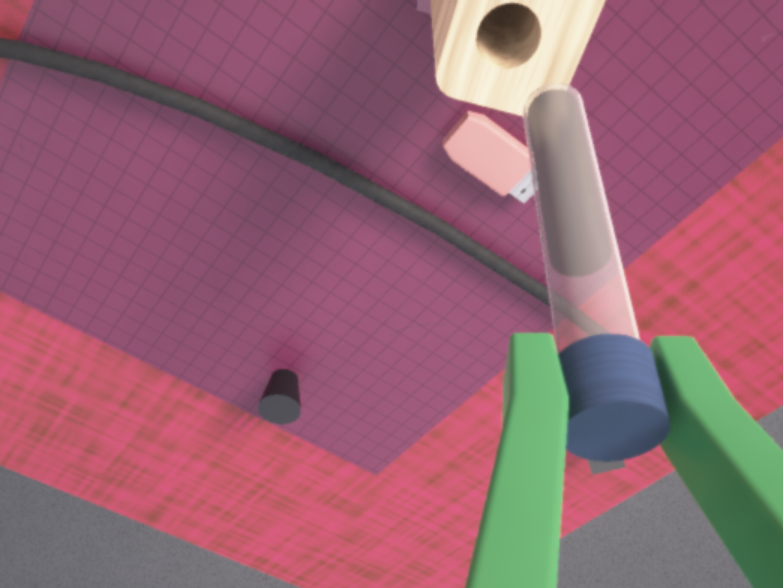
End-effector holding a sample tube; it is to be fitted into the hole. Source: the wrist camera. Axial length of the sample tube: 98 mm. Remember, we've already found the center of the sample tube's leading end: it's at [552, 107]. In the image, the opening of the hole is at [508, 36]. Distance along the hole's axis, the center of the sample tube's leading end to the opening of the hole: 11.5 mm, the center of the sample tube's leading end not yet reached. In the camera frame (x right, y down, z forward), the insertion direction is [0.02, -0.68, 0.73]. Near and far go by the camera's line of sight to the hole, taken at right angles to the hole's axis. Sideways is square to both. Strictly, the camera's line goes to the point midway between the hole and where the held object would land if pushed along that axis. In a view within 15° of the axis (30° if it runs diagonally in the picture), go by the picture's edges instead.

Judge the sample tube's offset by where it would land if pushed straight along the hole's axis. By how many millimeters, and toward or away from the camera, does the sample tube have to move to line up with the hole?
16.4 mm toward the camera.
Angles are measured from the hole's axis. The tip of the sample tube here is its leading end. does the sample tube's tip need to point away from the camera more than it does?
yes
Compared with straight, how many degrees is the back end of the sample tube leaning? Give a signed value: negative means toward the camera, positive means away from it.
+6°
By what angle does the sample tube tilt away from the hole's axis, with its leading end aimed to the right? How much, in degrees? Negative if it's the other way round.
4
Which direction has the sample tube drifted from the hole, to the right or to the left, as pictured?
It has drifted to the right.
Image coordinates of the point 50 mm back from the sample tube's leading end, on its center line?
[577, 241]
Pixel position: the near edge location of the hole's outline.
[498, 5]
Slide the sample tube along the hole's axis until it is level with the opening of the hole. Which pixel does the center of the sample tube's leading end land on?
[545, 88]
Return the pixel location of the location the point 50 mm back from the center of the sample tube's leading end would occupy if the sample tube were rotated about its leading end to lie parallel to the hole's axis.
[587, 216]
